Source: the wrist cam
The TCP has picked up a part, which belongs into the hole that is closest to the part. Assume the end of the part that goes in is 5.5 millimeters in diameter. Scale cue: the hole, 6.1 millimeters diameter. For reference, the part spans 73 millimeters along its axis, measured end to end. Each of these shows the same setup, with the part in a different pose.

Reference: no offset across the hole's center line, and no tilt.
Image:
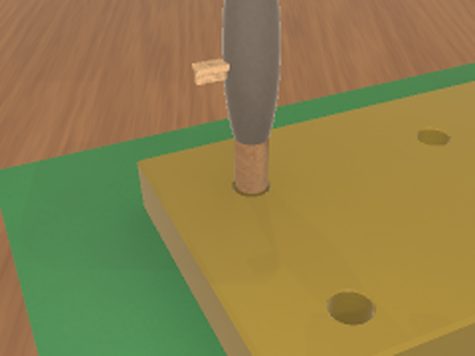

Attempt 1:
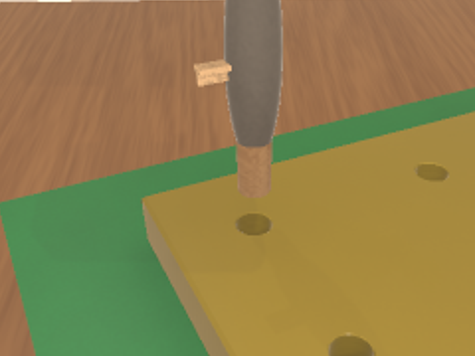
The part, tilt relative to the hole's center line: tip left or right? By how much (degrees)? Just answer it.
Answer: 1 deg right
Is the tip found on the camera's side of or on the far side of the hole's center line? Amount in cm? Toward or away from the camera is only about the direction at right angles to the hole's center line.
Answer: 0.13 cm to the far side
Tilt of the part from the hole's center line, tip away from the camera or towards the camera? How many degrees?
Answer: 2 deg towards
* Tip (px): [254, 189]
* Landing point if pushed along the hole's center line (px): [254, 218]
